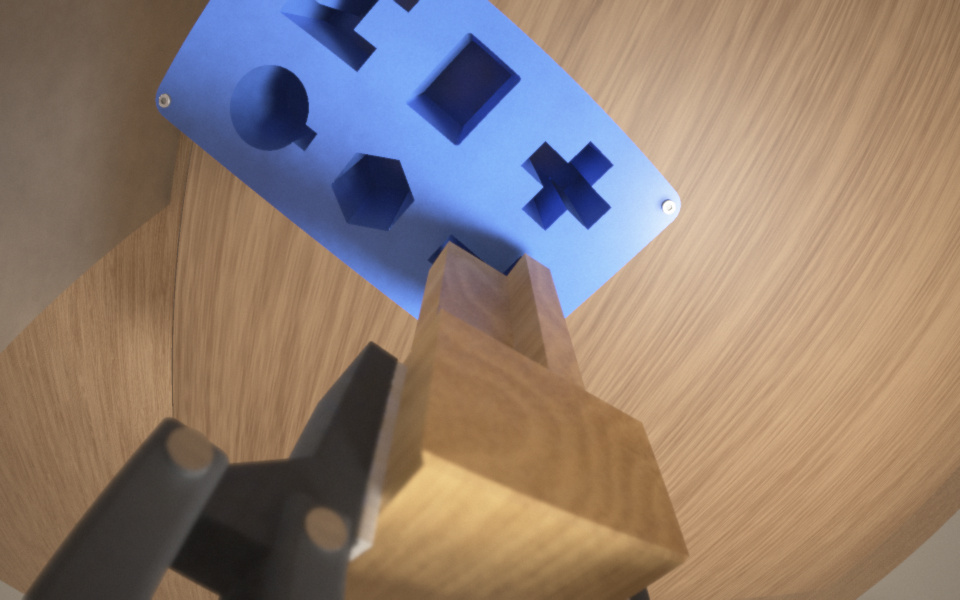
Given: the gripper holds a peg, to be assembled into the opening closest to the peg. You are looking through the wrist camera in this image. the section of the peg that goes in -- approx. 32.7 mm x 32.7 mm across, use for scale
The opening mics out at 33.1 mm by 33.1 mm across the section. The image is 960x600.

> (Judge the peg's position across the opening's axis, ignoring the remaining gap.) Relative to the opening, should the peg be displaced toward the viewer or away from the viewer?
Away from the viewer

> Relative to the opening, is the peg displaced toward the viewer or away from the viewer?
Toward the viewer

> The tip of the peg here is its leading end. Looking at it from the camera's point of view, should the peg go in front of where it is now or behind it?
behind

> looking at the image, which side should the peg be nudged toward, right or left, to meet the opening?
left

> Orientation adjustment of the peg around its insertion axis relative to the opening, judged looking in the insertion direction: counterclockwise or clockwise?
clockwise

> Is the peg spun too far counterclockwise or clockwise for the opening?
Counterclockwise
